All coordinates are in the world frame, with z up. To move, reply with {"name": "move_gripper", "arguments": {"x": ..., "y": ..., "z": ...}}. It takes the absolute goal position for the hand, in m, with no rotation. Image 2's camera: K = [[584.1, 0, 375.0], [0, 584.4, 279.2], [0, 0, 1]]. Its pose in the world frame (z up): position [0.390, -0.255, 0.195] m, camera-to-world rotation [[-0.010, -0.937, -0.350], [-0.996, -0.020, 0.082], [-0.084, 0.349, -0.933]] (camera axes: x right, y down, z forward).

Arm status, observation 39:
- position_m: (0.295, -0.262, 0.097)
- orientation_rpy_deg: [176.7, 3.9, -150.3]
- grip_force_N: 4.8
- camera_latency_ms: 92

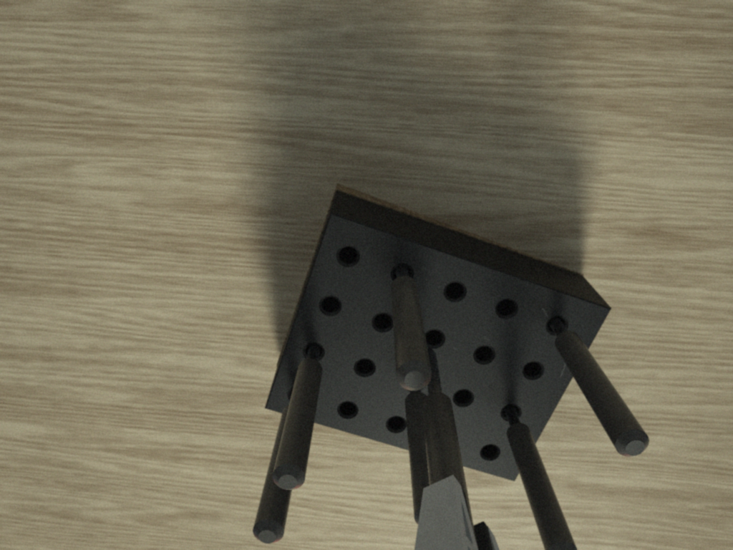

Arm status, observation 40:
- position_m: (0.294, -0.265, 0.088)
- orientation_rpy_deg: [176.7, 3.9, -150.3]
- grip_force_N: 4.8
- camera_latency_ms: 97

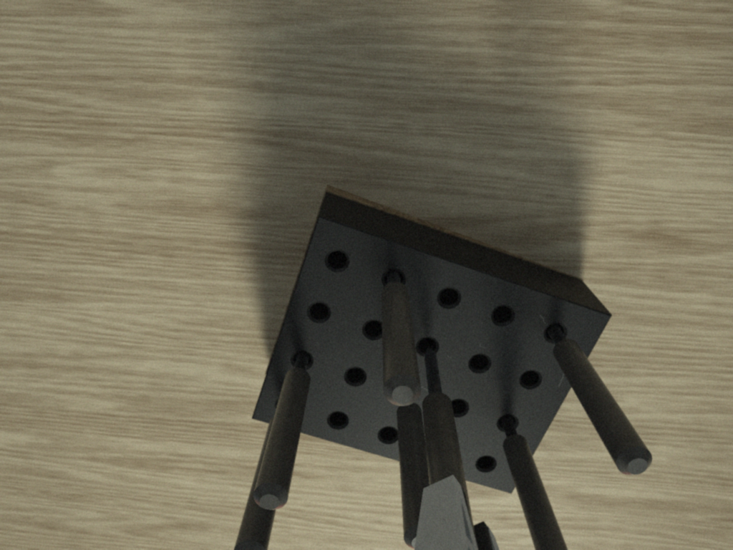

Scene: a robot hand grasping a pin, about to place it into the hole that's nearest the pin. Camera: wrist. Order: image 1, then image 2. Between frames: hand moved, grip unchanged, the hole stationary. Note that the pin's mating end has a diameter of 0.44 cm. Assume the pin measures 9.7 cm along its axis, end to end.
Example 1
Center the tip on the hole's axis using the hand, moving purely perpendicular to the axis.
{"name": "move_gripper", "arguments": {"x": 0.293, "y": -0.265, "z": 0.088}}
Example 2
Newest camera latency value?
97 ms
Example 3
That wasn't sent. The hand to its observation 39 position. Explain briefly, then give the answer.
Now at (0.294, -0.265, 0.088)
Move by (0.001, 0.003, 0.009)
x: 0.294 + 0.001 = 0.295
y: -0.265 + 0.003 = -0.262
z: 0.088 + 0.009 = 0.097
=> {"name": "move_gripper", "arguments": {"x": 0.295, "y": -0.262, "z": 0.097}}
